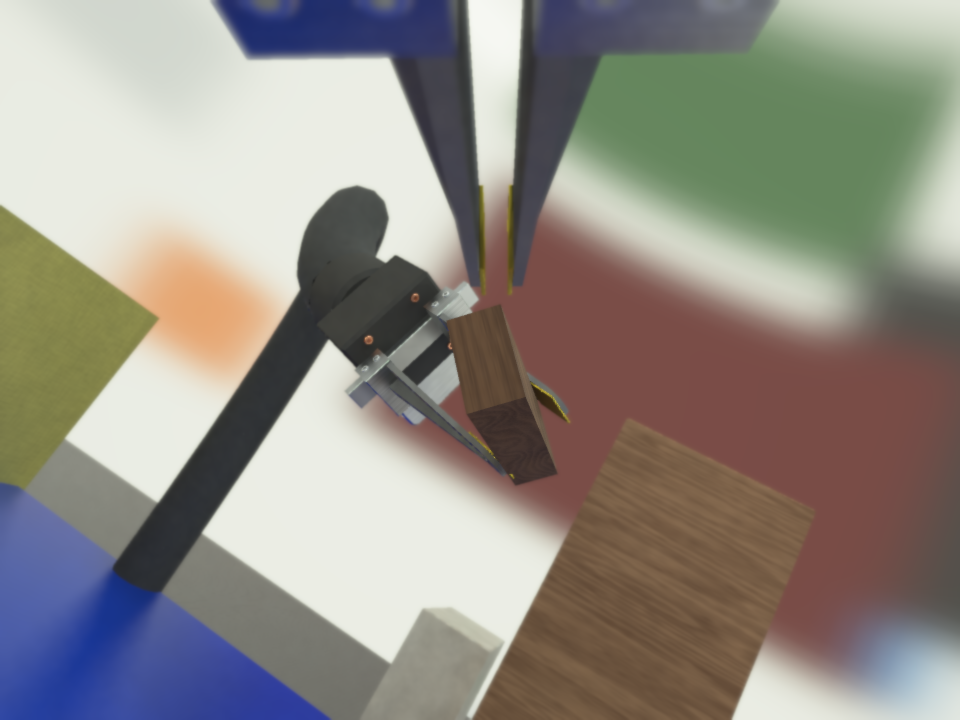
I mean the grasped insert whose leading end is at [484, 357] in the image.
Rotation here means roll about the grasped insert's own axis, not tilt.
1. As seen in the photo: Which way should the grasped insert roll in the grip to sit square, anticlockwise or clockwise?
anticlockwise
